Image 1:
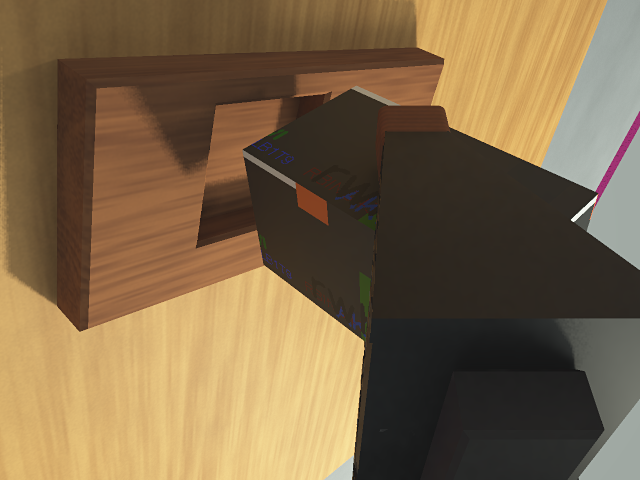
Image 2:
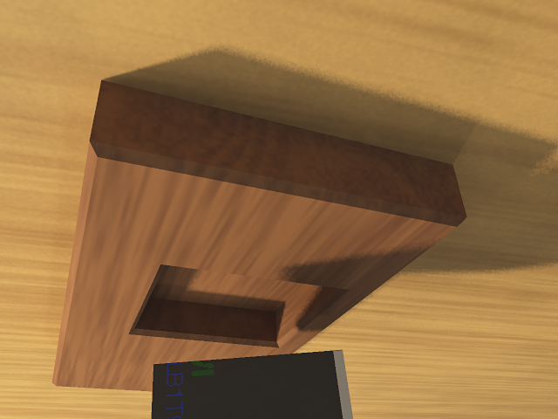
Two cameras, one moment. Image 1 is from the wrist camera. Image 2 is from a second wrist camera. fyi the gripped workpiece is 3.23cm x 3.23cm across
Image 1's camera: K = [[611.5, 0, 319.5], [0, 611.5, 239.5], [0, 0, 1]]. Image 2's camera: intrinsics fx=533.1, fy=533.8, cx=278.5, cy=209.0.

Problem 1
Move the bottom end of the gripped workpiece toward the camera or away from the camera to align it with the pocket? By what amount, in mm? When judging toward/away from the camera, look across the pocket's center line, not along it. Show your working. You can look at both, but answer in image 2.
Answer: Image 2: leading end at [251, 382], pocket at [230, 313]
Image 1: leading end at [308, 177], pocket at [265, 167]
Let g be the gap along the axis, d the offset away from image 2's camera, and s the offset to the right in image 2
s ≈ 4.1 mm
In image 2 it looks 13.3 mm out along the axis: 0.93 g + 0.37 d - 0.01 s = 13.3
In image 1 it looks -3.6 mm across the axis (down is positive): -0.77 d - 0.63 s = -3.6
Solving: g = 13.8 mm, d = 1.3 mm
So: toward, 1.3 mm

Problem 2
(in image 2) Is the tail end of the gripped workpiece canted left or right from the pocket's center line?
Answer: right

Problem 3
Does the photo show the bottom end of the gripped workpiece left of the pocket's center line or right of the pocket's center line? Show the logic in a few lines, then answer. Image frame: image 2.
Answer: Leading end at [251, 382], pocket at [230, 313]
Gap along the axis ≈ 13.8 mm
Pushed straight in, it lands at [250, 315]
Its miss has a component of 19.6 px right
Scale that way ≈ 4.8 px/mm
Offset = 19.6 / 4.8 = 4.1 mm
So: right

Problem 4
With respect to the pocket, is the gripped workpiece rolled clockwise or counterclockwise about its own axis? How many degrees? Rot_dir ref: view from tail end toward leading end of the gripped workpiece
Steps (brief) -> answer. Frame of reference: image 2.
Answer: Across its leading end, its midline runs from [167, 389] to [332, 376]
Matched to the pocket, that would run from [168, 381] to [324, 384]
So it's rolled about 20° counterclockwise
So: counterclockwise, 20 deg

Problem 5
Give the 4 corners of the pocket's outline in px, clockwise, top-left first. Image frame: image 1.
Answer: [219, 107], [328, 95], [300, 213], [199, 243]

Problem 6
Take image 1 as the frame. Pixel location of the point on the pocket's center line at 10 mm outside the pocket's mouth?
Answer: [293, 186]

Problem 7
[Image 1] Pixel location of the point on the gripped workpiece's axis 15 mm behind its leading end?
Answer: [356, 205]

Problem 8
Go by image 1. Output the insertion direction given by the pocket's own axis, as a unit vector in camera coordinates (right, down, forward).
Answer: [-0.70, -0.49, 0.52]

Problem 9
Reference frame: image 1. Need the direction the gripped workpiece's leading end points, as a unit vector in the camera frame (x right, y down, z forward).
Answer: [-0.69, -0.46, 0.56]

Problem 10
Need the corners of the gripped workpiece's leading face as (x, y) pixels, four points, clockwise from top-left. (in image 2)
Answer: [153, 364], [342, 349], [324, 396], [178, 409]

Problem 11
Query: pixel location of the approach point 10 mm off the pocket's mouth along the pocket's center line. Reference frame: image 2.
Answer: [230, 361]

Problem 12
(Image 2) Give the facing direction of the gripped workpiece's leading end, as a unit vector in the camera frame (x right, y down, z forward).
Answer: [-0.09, -0.83, 0.54]

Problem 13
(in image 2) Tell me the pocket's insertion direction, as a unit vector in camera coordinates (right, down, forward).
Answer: [-0.04, -0.84, 0.54]

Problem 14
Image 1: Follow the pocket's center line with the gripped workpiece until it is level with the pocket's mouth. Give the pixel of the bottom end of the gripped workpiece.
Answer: [268, 151]

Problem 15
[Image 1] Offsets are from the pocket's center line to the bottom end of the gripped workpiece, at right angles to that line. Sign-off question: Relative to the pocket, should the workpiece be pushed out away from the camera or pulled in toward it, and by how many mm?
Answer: Out away from the camera, 2.3 mm

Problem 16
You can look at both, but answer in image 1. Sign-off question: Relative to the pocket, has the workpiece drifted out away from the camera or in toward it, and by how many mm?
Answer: In toward the camera, 2.3 mm
